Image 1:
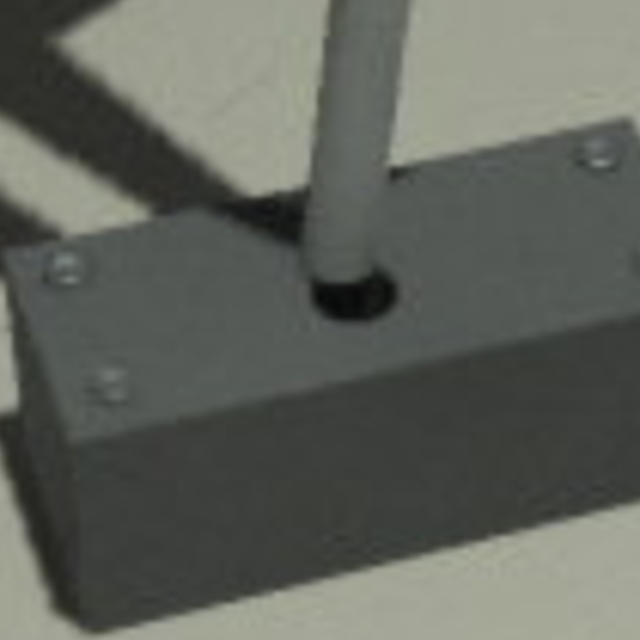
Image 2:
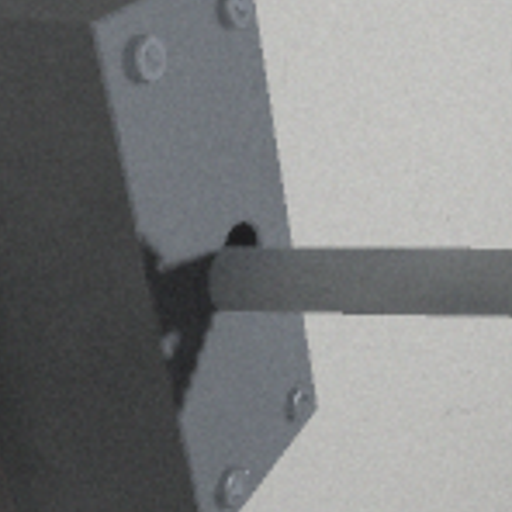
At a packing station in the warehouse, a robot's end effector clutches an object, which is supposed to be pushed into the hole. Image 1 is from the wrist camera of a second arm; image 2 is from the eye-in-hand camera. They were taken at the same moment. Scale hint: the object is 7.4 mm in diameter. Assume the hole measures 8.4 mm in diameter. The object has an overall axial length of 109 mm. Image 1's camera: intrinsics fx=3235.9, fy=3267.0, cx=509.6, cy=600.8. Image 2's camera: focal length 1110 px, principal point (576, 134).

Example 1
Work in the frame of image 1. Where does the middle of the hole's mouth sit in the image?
(354, 290)
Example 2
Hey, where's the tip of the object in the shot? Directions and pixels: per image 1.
(337, 257)
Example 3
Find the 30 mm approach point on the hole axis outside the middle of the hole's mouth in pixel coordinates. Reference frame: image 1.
(349, 43)
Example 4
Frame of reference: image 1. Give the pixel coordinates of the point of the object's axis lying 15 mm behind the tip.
(352, 139)
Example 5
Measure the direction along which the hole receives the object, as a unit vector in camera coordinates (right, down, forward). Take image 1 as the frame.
[-0.02, 0.67, 0.75]
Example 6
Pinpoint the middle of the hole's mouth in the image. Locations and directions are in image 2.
(242, 257)
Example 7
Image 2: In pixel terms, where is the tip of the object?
(226, 279)
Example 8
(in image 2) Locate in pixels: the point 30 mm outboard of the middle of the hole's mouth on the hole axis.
(478, 288)
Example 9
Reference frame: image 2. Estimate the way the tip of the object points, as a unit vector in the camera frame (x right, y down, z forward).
[-0.96, 0.02, 0.26]
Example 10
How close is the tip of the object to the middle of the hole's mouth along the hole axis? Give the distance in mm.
1 mm
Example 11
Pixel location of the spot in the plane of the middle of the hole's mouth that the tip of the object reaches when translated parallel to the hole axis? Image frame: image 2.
(222, 278)
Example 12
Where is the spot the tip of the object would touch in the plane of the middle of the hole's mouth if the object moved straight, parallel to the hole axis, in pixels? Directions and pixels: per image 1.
(337, 261)
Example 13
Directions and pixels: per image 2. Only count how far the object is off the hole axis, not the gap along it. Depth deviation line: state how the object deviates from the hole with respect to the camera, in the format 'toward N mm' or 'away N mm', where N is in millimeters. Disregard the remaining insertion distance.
toward 3 mm
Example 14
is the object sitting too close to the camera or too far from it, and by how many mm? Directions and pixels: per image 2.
too close to the camera, 3 mm
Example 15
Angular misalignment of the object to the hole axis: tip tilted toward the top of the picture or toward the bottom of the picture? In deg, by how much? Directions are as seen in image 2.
6° down
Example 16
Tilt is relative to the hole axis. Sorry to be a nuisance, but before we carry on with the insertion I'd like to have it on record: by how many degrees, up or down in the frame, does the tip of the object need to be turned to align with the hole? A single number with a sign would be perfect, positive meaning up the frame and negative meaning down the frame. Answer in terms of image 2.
+6°
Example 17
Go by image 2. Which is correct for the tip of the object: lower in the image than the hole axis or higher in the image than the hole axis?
lower
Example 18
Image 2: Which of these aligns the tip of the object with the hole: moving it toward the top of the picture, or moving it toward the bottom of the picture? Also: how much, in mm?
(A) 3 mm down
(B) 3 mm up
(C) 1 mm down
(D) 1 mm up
B
